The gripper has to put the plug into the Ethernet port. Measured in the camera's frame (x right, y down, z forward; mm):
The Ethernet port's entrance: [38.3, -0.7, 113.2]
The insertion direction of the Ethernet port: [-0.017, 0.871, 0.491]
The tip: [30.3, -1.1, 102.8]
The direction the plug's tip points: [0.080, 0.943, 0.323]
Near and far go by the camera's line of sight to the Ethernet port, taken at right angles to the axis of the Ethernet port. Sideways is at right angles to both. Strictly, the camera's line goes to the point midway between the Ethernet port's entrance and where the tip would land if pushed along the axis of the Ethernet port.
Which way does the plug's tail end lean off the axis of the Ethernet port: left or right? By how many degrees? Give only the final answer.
left, 9°

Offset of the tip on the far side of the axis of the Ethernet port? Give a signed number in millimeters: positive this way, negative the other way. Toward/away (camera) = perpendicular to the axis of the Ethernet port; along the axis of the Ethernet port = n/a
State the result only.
-11.1

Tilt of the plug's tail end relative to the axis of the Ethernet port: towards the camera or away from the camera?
away

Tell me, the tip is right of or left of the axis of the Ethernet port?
left
